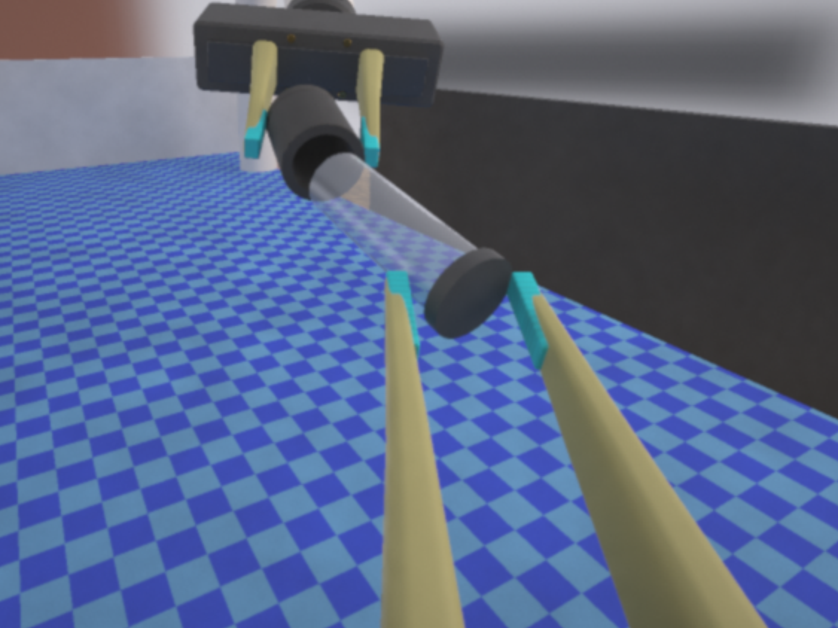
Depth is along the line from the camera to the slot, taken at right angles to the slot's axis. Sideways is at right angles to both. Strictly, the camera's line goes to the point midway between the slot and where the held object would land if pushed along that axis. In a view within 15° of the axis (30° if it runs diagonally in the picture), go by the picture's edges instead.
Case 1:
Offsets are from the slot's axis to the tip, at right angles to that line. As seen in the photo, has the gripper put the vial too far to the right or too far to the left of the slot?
It has put it too far to the right.

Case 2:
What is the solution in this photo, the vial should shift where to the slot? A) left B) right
A

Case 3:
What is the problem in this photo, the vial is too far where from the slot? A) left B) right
B

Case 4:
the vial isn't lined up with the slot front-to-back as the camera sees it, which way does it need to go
forward, toward the camera

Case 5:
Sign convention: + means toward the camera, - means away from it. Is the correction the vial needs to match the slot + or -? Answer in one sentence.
The correction is +.

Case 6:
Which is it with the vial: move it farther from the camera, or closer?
Move it closer to the camera, 2.0 mm.

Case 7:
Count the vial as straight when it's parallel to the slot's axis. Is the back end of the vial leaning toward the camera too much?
No

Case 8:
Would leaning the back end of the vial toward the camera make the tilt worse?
No

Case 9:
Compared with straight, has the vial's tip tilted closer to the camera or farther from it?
Closer to the camera.

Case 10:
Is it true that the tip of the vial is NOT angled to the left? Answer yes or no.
no
